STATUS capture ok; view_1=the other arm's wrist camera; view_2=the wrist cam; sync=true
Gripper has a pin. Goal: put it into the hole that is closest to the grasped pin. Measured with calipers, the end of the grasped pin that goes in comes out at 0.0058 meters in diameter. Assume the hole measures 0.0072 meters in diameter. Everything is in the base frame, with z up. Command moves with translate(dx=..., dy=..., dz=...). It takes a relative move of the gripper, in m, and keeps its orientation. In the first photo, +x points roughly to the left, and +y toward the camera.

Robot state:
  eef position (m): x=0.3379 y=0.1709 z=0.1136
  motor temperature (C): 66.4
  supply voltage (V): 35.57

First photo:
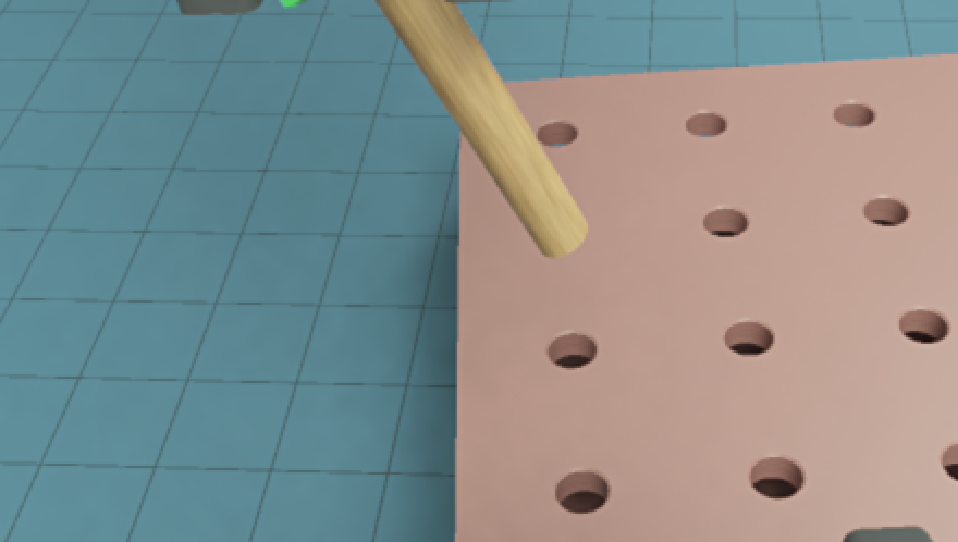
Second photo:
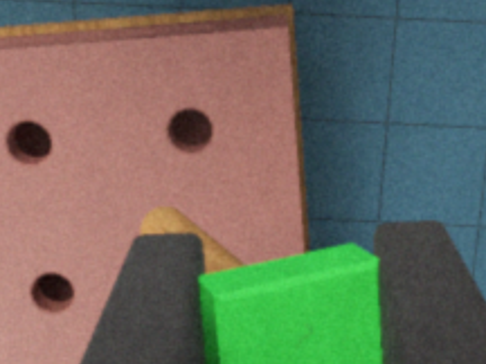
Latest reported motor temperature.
66.4 C
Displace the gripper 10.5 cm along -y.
translate(dx=0.0000, dy=-0.1050, dz=0.0000)
